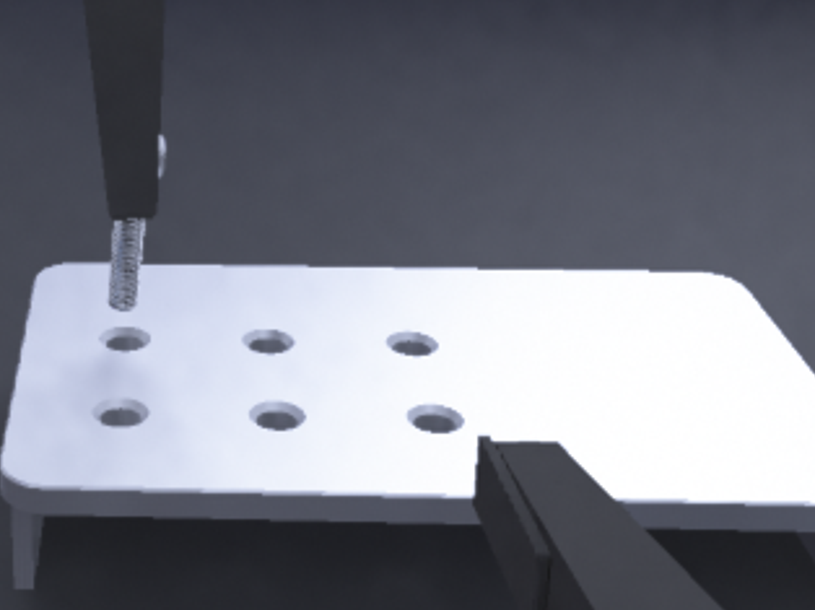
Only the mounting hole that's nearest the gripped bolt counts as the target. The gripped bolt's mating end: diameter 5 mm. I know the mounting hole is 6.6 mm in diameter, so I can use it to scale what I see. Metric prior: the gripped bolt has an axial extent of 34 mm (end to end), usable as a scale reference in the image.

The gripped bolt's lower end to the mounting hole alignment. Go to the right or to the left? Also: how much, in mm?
right, 0.5 mm
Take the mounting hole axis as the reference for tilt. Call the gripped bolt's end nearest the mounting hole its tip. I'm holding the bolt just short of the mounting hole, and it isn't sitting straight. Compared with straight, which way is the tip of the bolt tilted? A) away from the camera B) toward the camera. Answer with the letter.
A
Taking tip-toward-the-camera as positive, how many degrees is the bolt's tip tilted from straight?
-16 degrees
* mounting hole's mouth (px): [125, 338]
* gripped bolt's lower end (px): [122, 302]
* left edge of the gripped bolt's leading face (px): [107, 302]
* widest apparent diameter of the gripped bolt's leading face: 28 px
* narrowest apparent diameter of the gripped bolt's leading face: 19 px
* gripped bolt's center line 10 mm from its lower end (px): [126, 258]
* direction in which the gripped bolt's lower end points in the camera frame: [-0.05, 0.77, 0.64]
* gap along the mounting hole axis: 6.8 mm
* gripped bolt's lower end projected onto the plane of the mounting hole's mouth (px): [122, 338]
